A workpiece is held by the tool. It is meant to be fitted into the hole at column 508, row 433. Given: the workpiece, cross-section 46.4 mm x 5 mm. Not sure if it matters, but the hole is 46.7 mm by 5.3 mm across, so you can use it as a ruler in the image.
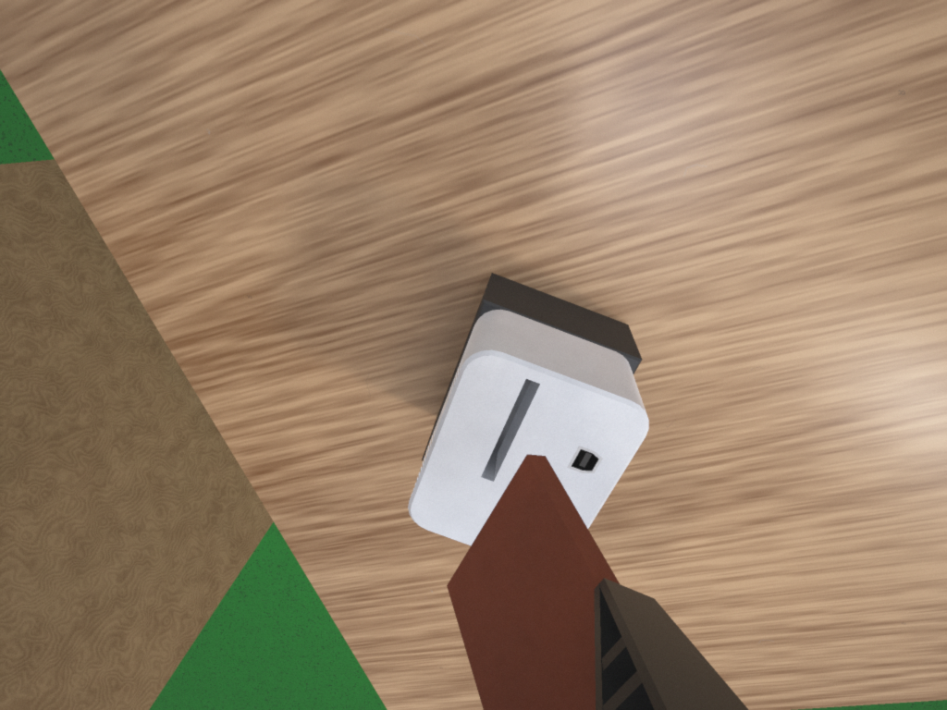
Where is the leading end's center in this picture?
[492, 524]
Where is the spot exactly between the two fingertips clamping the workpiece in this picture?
[555, 674]
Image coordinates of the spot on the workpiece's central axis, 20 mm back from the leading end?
[524, 603]
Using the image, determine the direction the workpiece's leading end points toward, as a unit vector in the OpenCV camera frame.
[-0.31, -0.57, 0.76]
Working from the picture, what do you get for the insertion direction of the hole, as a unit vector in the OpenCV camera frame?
[0.12, -0.42, 0.90]
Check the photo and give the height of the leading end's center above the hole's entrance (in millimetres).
65.5 mm
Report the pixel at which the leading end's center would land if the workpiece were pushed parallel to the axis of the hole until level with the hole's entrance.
[508, 390]
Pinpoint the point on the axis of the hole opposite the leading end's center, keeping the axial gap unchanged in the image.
[493, 578]
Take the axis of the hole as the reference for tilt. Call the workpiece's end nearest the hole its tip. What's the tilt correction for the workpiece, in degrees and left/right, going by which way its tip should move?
26° right
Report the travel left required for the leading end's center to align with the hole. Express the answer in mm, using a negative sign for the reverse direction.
-1.8
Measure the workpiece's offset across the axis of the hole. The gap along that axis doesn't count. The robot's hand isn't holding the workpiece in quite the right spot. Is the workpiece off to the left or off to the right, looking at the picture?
It's off to the left.
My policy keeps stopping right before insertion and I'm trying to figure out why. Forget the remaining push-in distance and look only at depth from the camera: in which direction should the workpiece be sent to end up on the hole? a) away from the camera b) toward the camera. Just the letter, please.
a
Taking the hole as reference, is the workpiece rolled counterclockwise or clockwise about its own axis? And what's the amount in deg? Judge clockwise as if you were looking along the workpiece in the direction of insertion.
clockwise, 4 deg
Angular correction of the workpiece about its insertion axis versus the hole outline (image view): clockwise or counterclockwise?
counterclockwise
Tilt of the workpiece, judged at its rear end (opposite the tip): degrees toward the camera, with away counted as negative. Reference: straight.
-10°
